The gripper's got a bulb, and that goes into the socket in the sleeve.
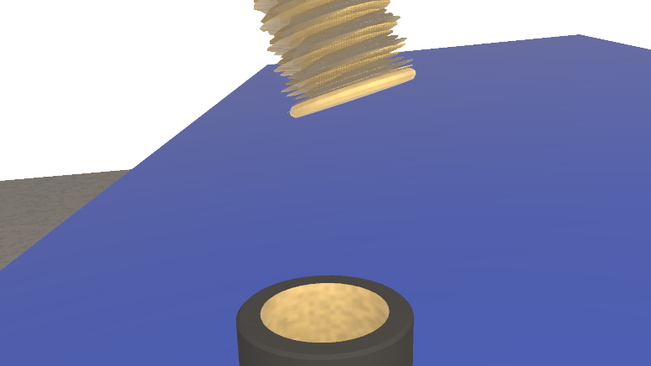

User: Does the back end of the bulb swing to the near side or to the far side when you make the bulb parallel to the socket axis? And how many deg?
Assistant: near side, 11°
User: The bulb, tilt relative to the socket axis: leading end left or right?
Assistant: right
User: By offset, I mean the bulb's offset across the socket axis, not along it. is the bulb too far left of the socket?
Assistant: no
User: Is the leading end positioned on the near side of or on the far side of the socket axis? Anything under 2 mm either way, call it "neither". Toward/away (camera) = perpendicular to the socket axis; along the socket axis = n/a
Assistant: neither
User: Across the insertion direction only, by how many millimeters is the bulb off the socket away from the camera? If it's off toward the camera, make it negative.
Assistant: -0.7 mm
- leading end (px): [354, 98]
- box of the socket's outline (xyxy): [260, 283, 389, 342]
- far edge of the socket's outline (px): [325, 283]
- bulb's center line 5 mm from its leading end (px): [338, 50]
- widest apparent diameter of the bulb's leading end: 132 px
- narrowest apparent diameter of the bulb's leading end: 3 px
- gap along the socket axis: 24.4 mm
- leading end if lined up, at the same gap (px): [319, 98]
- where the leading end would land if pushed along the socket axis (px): [356, 312]
